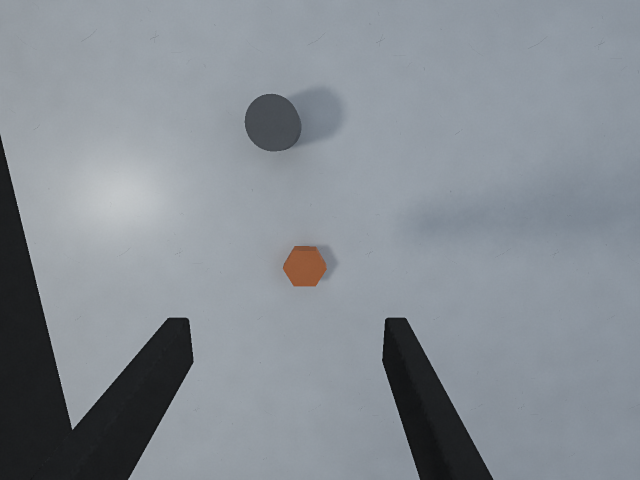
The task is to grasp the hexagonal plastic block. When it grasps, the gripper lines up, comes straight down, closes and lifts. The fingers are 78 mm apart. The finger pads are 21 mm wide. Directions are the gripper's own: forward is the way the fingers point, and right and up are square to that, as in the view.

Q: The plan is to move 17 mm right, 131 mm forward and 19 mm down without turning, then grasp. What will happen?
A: It's held firmly, and lifts cleanly.
